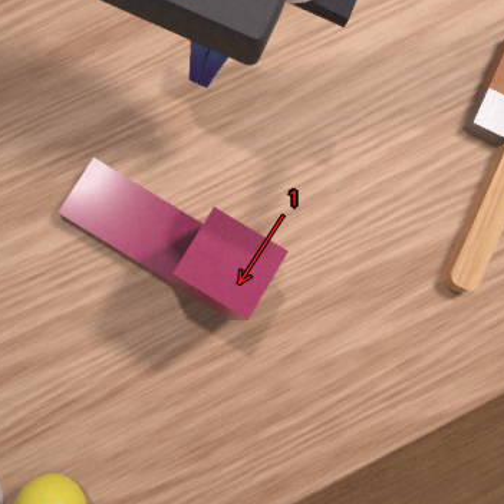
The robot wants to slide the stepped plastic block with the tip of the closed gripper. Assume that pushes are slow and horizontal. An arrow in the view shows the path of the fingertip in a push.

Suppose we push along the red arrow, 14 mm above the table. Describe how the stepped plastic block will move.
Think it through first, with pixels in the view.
The push goes from (283, 215) to (239, 283).
In the view, it goes mostly down.
The center of mass is at (201, 257).
The push's line passes right of the center of mass.
Pushing down, right of the center of mass, turns it clockwise.
Answer: It slides, and turns clockwise by about 20° (seen from above).
